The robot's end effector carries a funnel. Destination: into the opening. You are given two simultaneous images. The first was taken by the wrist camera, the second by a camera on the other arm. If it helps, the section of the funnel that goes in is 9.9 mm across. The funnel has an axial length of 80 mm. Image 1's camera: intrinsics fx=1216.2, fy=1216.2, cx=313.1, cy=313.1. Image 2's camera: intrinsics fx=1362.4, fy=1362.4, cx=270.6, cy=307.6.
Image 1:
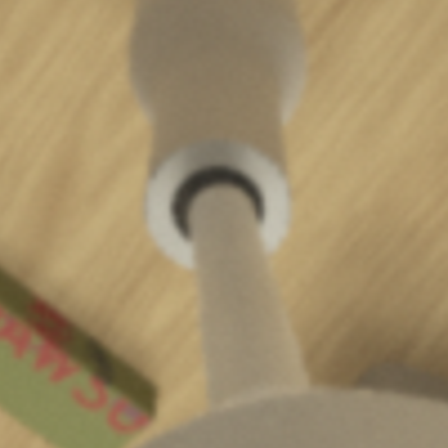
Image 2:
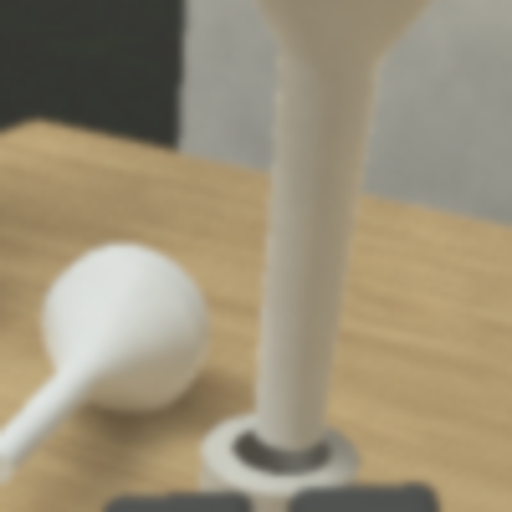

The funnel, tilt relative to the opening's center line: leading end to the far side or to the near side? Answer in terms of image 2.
Far side
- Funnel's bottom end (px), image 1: x=221, y=215
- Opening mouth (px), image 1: x=218, y=209
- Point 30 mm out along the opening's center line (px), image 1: x=218, y=337
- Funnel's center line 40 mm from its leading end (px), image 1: x=260, y=403
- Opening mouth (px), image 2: x=281, y=450
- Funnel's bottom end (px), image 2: x=288, y=430
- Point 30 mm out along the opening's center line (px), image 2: x=303, y=202
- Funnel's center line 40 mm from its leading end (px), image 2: x=326, y=95
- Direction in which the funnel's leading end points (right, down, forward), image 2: [-0.09, 0.87, 0.48]
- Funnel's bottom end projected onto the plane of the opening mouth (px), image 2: x=286, y=451
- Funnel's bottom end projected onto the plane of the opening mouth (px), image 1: x=221, y=205
